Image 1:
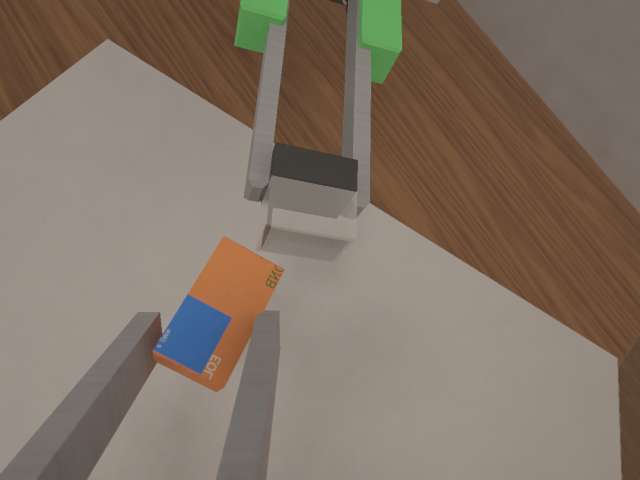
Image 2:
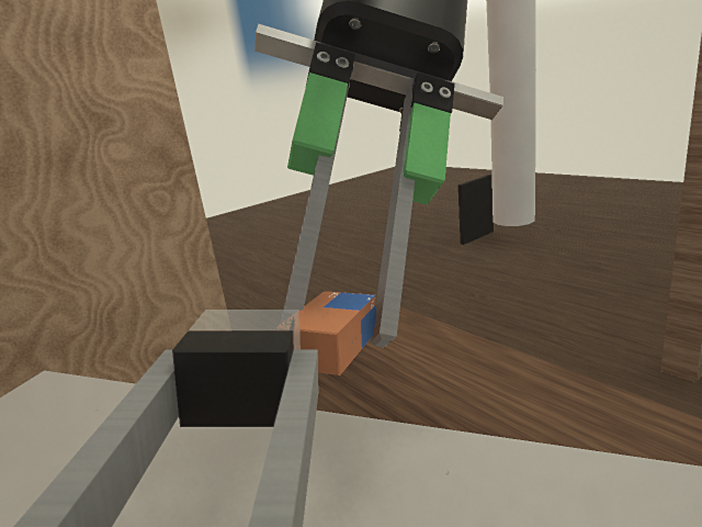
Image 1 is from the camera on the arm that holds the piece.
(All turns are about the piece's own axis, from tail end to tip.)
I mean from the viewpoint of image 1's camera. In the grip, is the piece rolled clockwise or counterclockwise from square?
Clockwise
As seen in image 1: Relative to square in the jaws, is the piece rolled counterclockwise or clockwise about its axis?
Clockwise
